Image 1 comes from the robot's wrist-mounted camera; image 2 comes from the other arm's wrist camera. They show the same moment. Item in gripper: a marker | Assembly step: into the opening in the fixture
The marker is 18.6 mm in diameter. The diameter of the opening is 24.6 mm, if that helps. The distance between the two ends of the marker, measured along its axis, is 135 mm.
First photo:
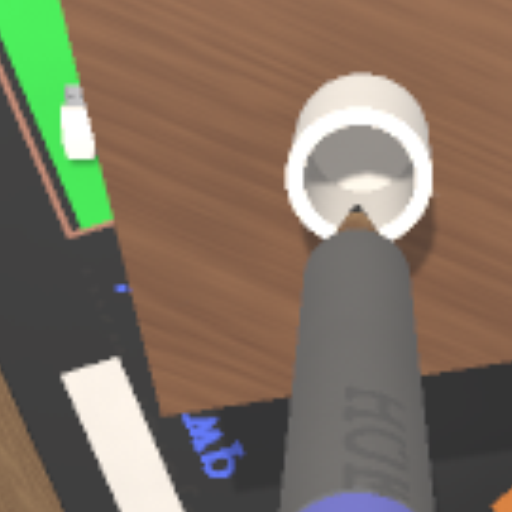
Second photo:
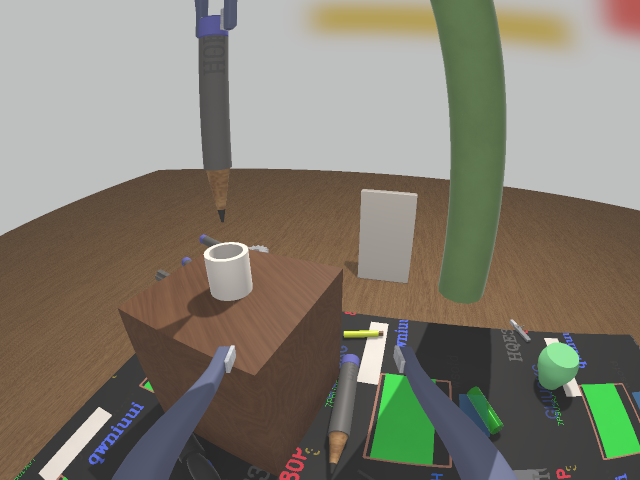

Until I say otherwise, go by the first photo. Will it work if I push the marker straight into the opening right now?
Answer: Yes. It's lined up and straight, so guide it straight in.
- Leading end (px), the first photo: [357, 209]
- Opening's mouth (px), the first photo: [359, 178]
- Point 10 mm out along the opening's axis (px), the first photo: [358, 193]
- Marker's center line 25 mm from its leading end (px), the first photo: [357, 254]
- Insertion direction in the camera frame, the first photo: [0.02, -0.26, 0.97]
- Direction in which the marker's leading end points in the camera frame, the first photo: [0.00, -0.25, 0.97]
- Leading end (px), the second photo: [222, 221]
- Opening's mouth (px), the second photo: [225, 251]
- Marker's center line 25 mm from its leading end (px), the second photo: [219, 186]
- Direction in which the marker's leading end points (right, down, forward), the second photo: [-0.01, 0.91, 0.42]
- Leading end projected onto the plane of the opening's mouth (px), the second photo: [226, 250]
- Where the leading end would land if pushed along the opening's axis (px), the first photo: [359, 176]

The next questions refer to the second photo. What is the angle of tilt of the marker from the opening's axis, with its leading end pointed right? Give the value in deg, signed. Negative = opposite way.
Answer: -1
